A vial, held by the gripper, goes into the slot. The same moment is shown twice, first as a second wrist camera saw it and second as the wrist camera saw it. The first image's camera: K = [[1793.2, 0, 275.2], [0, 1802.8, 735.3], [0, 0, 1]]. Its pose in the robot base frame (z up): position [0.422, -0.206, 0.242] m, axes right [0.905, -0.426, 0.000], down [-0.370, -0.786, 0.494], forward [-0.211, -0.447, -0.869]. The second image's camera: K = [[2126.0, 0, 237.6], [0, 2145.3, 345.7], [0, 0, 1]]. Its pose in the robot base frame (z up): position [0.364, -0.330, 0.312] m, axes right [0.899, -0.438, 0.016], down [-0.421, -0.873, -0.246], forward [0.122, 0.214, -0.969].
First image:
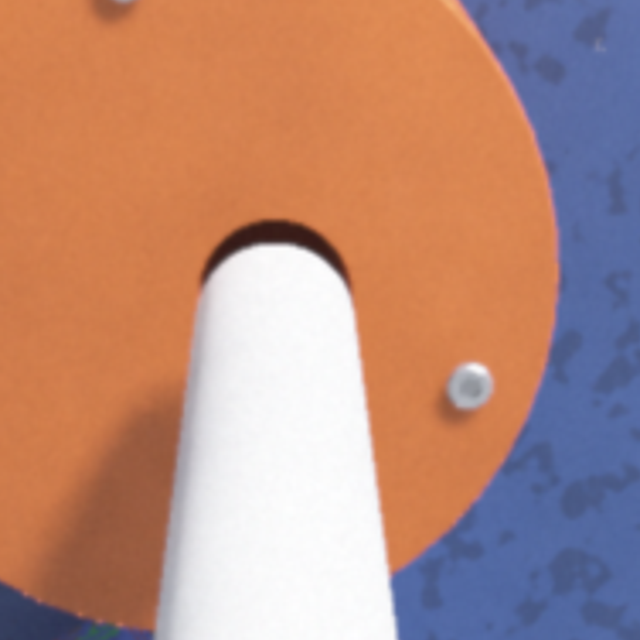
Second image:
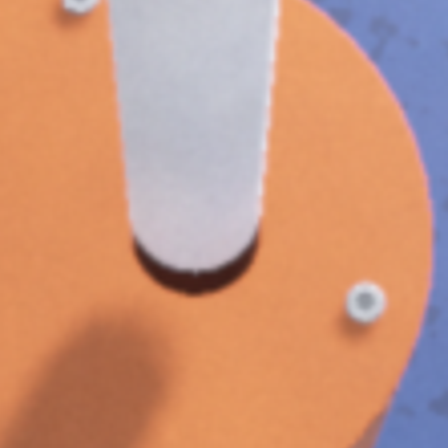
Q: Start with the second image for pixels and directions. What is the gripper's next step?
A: It's lined up and straight, so push it straight in.

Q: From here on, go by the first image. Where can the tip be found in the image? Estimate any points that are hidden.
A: (274, 322)

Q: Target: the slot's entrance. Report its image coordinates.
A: (275, 297)

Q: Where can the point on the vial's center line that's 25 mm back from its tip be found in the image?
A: (274, 402)

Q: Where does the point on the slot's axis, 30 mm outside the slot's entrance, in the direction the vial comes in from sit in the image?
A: (275, 388)

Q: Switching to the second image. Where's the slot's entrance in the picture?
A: (195, 233)

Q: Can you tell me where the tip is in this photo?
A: (194, 208)

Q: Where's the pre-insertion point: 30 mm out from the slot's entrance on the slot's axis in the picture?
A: (194, 154)

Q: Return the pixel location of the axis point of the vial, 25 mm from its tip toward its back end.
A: (194, 140)

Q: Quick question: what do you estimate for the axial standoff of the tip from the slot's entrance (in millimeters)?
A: 9.5

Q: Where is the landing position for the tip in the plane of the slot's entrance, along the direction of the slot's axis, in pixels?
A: (194, 231)

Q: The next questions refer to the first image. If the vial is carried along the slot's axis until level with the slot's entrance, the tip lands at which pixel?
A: (274, 296)
